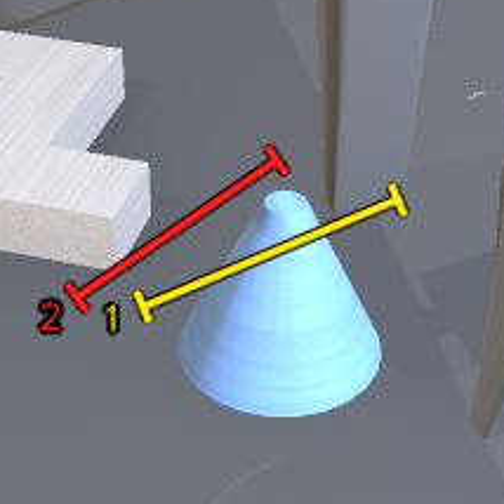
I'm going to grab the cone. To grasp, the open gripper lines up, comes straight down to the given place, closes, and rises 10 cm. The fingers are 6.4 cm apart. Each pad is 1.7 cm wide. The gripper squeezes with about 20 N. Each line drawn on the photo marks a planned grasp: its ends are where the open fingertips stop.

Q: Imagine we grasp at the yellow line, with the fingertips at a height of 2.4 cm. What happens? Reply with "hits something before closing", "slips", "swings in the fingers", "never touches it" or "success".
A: success
